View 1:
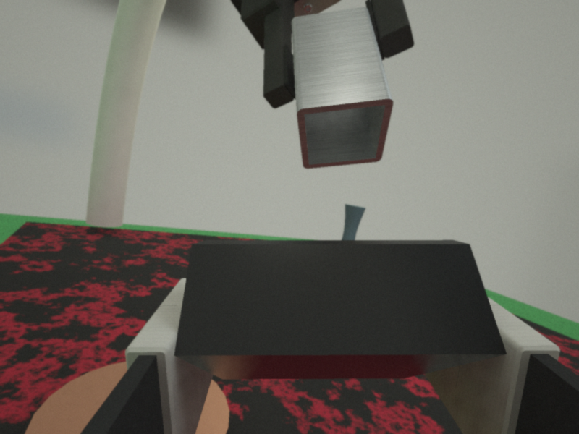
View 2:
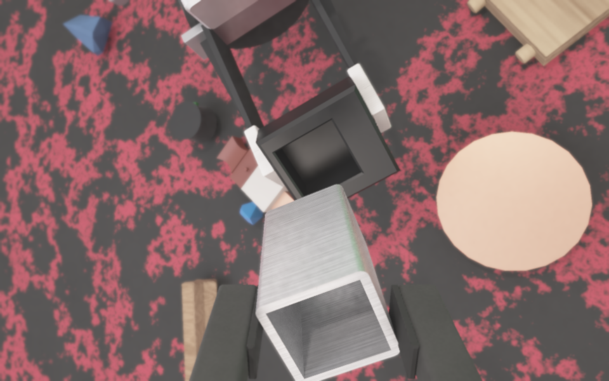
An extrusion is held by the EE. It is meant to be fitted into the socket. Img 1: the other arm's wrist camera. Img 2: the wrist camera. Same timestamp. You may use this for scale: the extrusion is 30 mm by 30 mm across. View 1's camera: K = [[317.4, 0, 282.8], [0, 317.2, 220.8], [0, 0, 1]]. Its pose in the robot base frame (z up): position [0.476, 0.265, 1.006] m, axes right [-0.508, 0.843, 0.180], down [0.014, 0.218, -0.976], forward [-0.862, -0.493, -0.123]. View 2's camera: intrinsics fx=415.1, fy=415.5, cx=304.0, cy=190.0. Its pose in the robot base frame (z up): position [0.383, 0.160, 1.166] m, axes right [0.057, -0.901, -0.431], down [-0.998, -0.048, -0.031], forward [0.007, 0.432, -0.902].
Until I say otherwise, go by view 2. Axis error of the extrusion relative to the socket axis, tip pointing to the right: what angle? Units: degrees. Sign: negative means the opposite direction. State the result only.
0
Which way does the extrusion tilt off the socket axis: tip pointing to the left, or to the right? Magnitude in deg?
0 degrees
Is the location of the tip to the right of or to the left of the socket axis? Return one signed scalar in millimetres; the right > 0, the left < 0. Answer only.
-5
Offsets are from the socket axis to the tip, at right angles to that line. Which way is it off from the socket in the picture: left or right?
Left
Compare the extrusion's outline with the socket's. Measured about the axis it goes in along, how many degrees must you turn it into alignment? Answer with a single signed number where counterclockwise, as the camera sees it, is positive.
+8 degrees
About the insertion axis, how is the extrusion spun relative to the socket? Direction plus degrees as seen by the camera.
CW 8°
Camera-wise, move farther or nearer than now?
Nearer
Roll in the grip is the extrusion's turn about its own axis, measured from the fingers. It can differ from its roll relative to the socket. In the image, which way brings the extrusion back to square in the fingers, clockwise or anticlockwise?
clockwise
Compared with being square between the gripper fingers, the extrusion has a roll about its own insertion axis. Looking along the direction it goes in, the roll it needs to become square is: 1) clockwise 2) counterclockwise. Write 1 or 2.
1
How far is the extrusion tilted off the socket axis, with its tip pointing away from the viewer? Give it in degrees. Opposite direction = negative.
1
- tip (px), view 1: (342,138)
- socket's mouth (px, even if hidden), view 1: (340,279)
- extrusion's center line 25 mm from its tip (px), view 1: (335,90)
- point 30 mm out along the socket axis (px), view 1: (331,185)
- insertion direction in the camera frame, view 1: [0.00, 0.86, -0.51]
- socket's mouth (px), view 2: (318,163)
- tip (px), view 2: (317,231)
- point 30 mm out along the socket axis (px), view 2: (323,191)
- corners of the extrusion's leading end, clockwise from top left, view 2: (263,213), (340,182), (368,248), (295,275)
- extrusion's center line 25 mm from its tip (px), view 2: (322,271)
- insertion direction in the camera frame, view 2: [-0.04, -0.44, 0.90]
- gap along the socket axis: 52 mm
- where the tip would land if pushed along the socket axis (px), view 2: (310,173)
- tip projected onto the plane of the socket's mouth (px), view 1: (362,282)
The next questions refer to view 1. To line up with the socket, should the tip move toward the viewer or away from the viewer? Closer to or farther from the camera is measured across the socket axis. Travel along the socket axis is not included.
toward
